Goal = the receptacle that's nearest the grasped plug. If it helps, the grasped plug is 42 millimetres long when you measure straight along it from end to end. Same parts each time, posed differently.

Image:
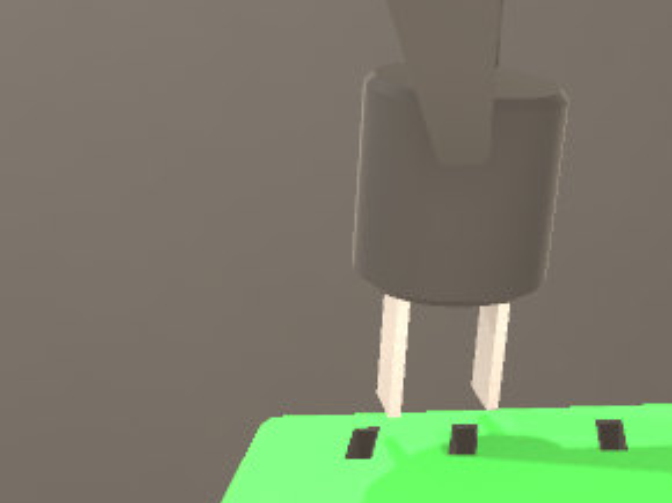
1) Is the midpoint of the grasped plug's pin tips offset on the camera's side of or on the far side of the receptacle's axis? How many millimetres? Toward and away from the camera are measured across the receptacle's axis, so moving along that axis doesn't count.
3 mm to the far side
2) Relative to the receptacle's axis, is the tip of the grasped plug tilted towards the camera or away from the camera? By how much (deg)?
3.0 degrees away
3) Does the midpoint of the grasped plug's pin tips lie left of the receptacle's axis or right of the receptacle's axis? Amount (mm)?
3 mm right
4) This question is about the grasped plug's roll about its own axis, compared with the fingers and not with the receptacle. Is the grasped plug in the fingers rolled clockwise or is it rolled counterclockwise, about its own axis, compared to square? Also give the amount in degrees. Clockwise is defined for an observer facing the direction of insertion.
20.6 degrees counterclockwise
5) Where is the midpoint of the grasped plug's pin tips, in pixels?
(436, 403)

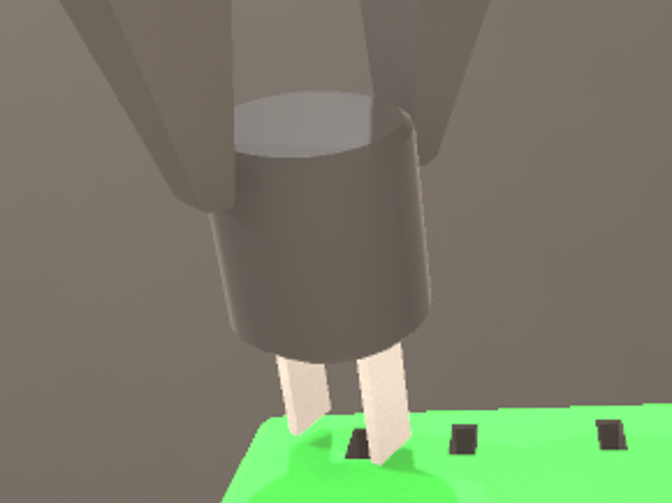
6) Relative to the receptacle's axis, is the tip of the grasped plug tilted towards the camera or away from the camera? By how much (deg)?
9.6 degrees away
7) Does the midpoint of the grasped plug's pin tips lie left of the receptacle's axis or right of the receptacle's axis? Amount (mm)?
8 mm left
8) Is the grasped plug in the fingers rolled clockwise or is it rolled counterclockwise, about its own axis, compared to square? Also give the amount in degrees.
16.5 degrees counterclockwise
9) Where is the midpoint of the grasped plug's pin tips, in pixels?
(350, 436)

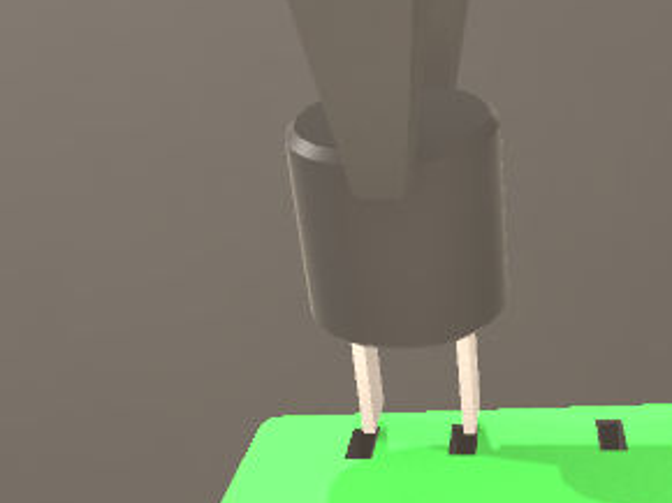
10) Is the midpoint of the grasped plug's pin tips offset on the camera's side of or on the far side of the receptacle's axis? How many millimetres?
3 mm to the far side
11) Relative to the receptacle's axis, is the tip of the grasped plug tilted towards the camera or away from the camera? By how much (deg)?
11.2 degrees away
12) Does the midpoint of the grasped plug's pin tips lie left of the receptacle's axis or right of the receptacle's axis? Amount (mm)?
1 mm right
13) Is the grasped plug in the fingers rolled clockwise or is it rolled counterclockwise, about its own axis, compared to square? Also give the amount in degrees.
0.1 degrees counterclockwise
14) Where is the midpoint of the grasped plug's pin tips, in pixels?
(423, 420)

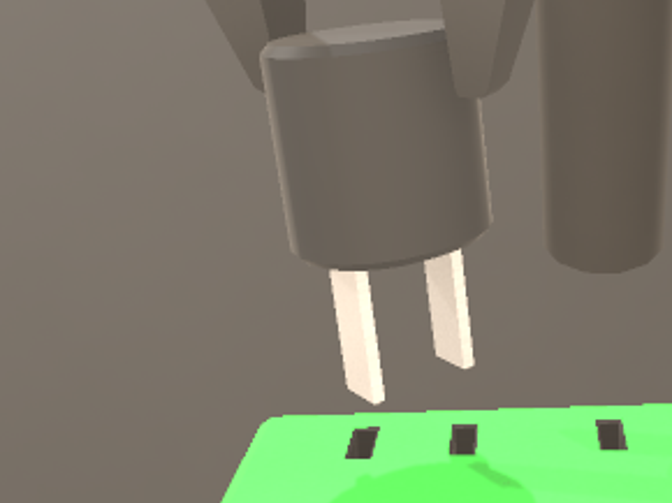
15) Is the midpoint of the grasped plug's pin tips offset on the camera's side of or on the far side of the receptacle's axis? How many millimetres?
2 mm to the camera's side
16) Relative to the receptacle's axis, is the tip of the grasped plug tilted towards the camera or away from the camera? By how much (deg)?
0.5 degrees towards
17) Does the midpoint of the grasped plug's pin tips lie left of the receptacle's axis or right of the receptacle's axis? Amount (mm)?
0 mm
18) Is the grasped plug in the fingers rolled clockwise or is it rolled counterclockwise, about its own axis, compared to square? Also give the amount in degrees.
28.5 degrees clockwise
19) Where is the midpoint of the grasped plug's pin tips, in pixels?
(411, 379)
